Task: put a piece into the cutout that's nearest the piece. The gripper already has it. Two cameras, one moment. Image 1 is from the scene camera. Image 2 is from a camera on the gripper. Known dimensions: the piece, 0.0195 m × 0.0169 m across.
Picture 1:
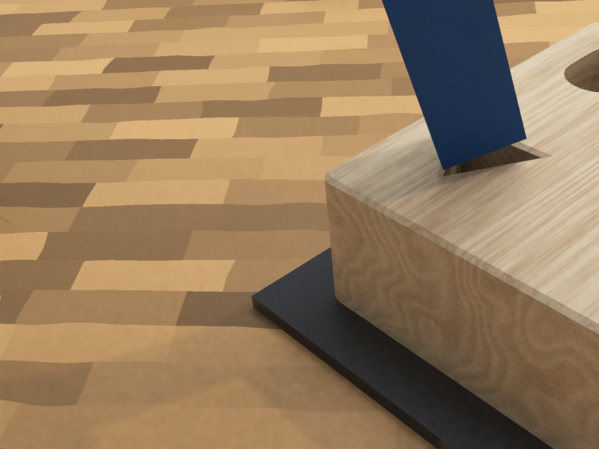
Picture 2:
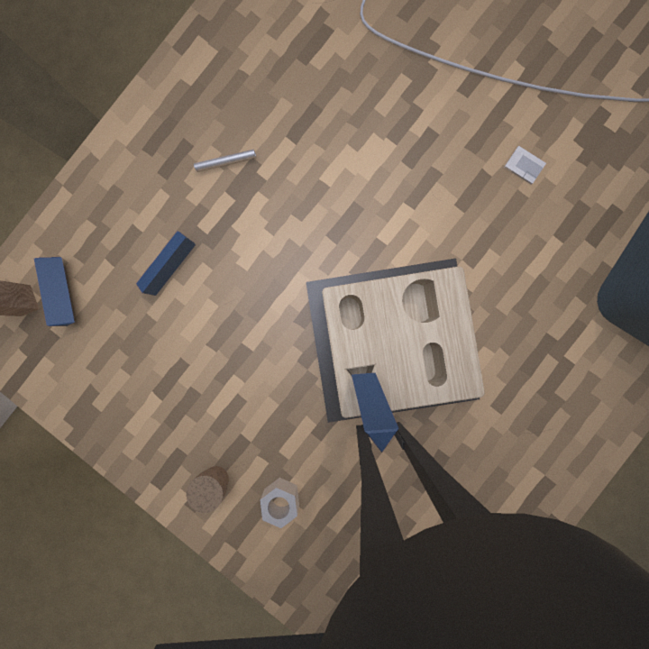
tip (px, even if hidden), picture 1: (478, 141)
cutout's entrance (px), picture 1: (482, 149)
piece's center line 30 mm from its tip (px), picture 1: (447, 41)
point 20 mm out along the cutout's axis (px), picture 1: (485, 71)
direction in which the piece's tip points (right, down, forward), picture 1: [0.36, 0.60, 0.71]
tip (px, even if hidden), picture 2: (363, 379)
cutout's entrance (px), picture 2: (361, 375)
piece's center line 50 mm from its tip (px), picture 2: (376, 420)
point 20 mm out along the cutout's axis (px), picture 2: (365, 380)
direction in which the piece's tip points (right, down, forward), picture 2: [-0.02, -0.32, 0.95]
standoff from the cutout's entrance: 3.3 mm
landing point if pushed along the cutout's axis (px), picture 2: (362, 378)
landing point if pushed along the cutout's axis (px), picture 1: (477, 153)
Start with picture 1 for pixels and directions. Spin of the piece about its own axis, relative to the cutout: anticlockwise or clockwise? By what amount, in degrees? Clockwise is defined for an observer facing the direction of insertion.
clockwise, 4°
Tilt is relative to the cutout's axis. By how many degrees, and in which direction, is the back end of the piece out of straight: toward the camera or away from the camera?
15°, toward the camera
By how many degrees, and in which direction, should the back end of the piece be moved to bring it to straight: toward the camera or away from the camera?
15°, away from the camera
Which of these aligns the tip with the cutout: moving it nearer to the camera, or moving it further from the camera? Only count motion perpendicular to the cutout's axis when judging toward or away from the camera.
further
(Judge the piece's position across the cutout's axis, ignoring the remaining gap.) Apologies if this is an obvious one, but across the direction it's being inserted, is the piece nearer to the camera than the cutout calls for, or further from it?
nearer
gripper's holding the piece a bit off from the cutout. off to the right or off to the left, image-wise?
to the left
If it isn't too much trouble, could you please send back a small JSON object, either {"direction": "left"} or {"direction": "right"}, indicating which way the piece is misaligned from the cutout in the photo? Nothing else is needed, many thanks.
{"direction": "left"}
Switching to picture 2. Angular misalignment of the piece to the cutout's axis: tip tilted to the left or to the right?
left
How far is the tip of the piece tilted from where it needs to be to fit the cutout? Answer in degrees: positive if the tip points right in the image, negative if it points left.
-2°
